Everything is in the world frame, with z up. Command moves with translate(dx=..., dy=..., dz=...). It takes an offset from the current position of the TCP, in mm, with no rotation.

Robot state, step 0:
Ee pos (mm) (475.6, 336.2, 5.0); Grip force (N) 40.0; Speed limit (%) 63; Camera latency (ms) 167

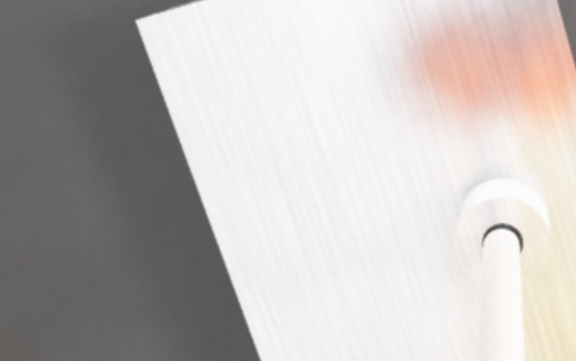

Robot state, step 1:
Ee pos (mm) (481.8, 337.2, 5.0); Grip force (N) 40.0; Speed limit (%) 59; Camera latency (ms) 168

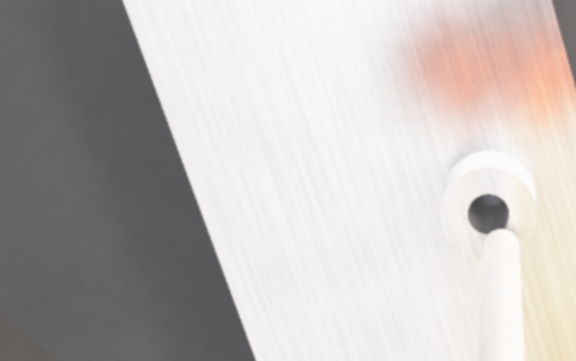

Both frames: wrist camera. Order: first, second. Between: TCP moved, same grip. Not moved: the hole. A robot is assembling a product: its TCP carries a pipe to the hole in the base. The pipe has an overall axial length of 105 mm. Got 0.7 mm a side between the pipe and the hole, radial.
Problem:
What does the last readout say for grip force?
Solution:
40.0 N

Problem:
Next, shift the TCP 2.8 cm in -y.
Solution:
translate(dx=0.0, dy=-28.0, dz=0.0)
